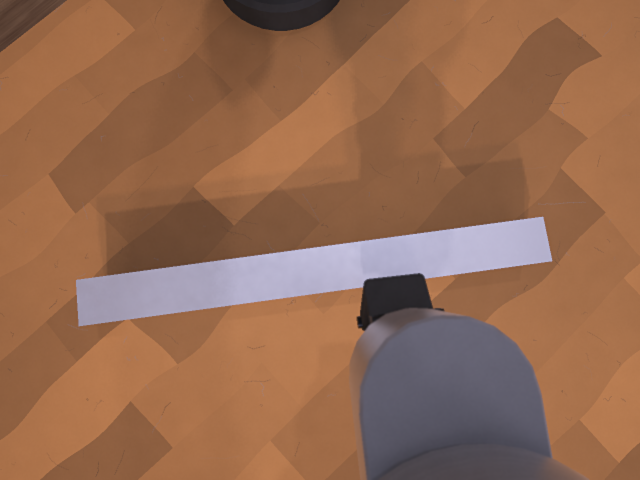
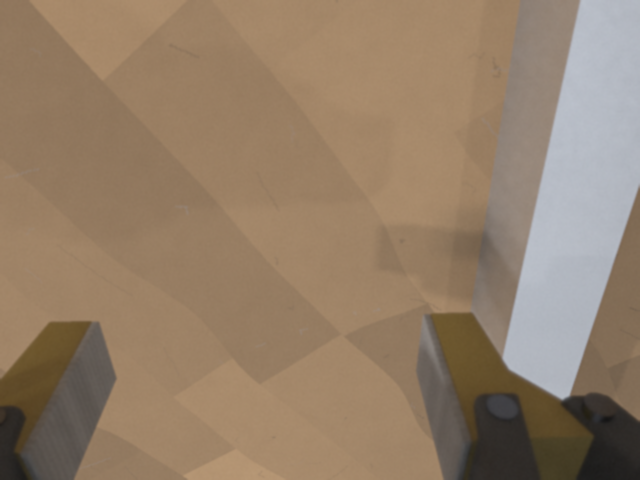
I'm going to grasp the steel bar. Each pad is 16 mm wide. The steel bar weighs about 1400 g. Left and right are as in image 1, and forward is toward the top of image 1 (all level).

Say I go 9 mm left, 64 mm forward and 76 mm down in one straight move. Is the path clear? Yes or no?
No
